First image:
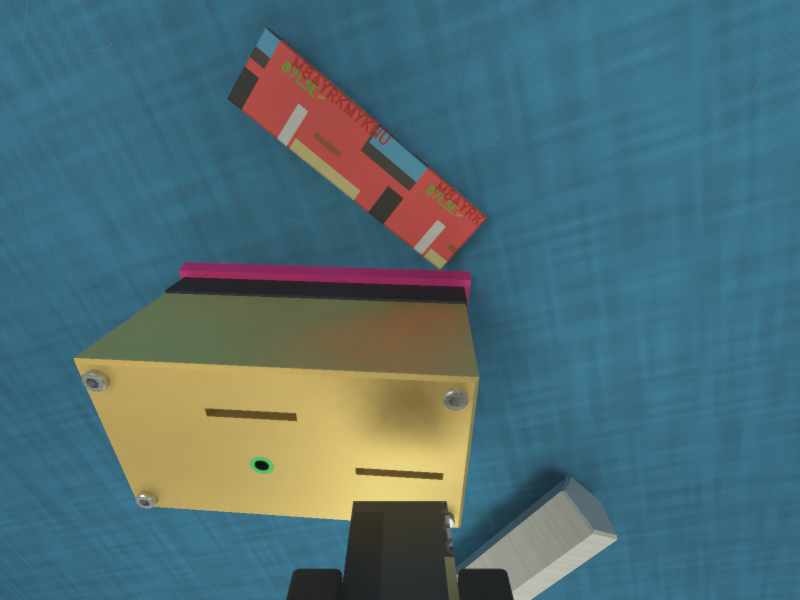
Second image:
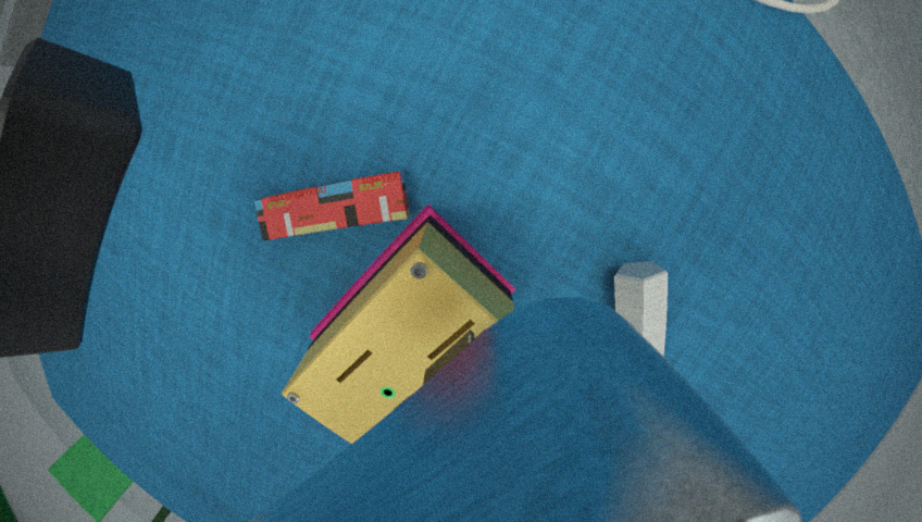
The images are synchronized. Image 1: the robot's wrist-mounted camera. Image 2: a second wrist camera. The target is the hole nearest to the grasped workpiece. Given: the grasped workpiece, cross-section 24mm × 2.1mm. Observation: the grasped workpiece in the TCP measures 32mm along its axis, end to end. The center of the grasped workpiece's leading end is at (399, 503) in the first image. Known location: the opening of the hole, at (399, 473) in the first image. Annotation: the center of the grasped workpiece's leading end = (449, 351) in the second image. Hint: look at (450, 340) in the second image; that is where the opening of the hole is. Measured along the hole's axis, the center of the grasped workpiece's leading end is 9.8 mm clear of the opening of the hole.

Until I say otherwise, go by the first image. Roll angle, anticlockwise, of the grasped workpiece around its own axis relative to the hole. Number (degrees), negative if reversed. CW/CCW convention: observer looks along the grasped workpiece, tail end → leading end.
1

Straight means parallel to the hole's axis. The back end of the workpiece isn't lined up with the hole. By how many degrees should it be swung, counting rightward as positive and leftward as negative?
-4°

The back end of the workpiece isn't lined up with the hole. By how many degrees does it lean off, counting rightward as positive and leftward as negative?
+4°

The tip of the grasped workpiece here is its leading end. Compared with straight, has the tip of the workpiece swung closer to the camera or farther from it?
farther

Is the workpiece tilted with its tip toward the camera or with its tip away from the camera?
It's tilted 4° with its tip away from the camera.
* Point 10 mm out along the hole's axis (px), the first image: (396, 506)
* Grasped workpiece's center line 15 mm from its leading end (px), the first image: (399, 562)
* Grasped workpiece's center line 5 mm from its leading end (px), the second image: (448, 358)
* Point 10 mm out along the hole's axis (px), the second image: (449, 355)
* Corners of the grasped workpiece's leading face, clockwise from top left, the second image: (425, 369), (470, 329), (474, 332), (429, 373)
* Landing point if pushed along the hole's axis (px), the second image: (449, 337)
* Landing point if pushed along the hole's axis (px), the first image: (402, 471)
